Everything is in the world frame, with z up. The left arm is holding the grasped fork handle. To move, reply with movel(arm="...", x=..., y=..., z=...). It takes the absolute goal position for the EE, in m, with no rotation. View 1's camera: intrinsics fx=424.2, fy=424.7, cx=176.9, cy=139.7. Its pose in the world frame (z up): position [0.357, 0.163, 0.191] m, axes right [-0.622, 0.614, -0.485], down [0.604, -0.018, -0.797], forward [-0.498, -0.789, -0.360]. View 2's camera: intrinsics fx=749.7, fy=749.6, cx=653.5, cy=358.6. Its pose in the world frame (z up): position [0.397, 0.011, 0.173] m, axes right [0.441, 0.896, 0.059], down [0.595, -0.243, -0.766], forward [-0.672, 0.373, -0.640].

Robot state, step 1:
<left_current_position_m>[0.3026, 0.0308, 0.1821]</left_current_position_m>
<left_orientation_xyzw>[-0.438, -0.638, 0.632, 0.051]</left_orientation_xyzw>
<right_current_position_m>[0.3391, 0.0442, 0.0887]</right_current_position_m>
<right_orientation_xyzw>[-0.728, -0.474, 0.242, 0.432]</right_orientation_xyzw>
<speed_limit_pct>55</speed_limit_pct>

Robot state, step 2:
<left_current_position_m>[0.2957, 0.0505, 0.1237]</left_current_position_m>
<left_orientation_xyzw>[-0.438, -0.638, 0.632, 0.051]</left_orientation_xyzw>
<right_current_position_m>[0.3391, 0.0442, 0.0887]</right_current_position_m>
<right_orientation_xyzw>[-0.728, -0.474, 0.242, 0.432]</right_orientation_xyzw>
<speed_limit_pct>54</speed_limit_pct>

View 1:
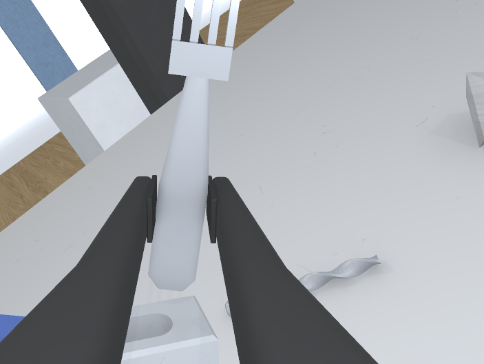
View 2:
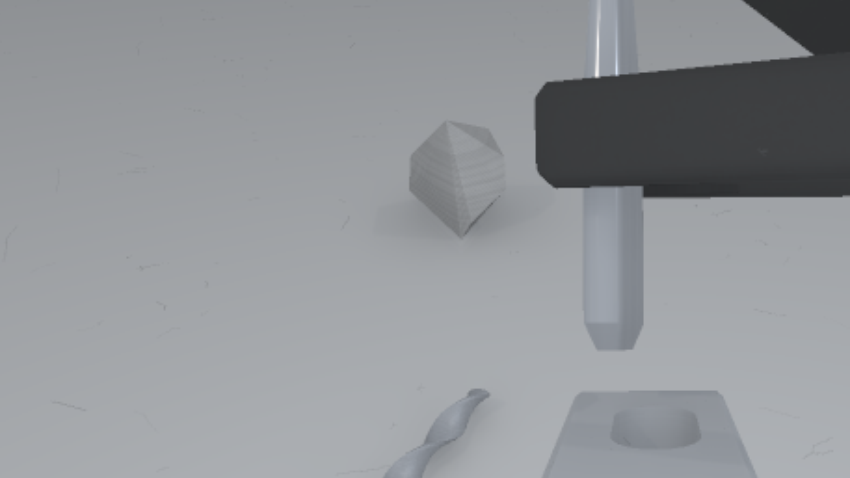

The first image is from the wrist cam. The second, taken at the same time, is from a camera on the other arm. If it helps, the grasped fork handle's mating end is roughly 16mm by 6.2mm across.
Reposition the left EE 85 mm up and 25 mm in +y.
movel(arm="left", x=0.2957, y=0.0755, z=0.2087)
